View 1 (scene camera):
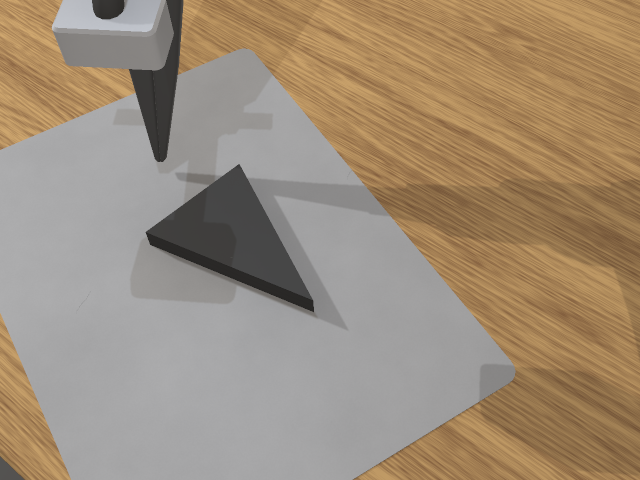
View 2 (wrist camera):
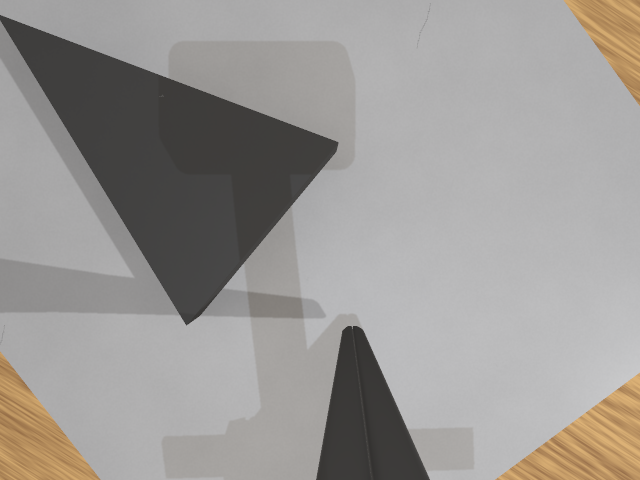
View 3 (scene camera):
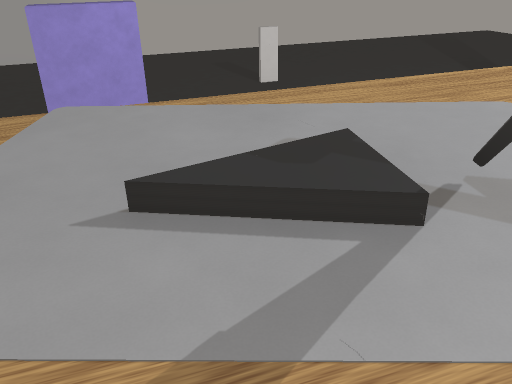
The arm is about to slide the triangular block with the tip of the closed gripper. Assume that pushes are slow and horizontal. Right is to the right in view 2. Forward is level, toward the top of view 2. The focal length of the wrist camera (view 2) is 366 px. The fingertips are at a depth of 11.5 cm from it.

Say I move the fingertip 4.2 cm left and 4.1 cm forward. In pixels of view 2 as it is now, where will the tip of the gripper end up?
(215, 199)

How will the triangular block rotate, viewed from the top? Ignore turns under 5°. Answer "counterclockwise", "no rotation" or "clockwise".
no rotation
